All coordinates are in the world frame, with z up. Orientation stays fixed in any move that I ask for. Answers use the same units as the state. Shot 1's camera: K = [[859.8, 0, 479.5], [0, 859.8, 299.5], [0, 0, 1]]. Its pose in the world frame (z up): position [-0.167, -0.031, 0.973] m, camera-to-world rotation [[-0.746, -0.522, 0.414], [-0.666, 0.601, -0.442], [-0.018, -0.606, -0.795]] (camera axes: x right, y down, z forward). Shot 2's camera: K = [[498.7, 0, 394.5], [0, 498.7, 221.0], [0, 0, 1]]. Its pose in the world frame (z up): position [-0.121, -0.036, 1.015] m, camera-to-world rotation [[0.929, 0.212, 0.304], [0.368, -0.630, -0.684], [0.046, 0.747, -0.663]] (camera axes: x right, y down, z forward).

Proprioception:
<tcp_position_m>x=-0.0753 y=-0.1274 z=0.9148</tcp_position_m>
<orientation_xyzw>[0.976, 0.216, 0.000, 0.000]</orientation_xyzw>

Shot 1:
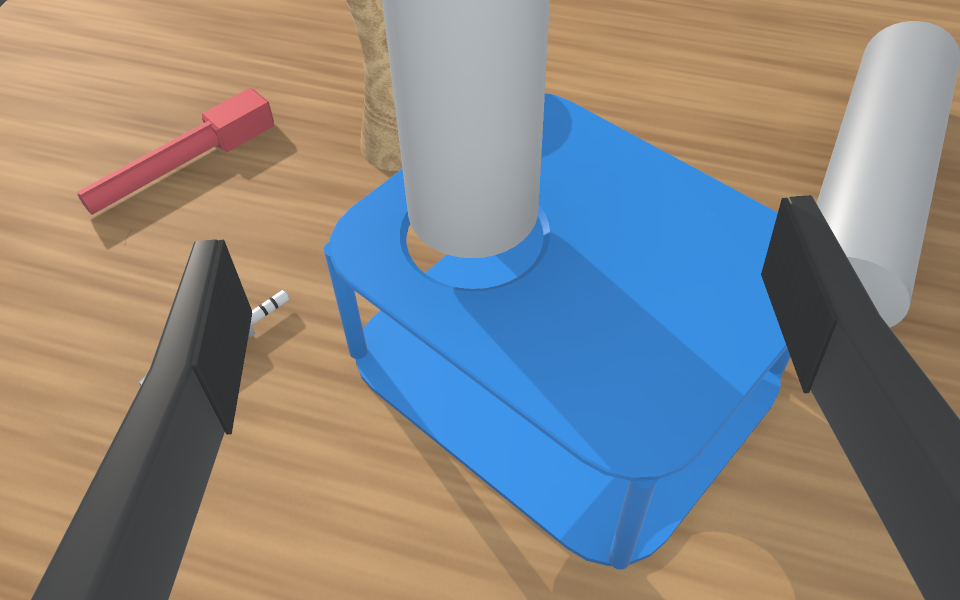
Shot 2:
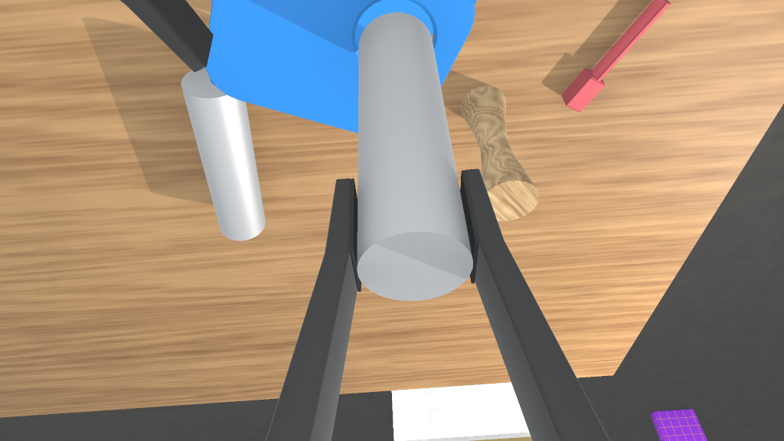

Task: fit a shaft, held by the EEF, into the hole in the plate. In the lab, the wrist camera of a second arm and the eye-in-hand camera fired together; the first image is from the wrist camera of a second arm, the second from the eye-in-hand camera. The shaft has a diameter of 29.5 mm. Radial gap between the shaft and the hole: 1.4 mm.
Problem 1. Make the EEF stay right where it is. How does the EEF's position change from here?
x=0.0000 y=0.0000 z=0.0000
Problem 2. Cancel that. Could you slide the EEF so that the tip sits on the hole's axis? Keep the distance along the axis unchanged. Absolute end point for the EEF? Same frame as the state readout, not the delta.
x=-0.0754 y=-0.1276 z=0.9148
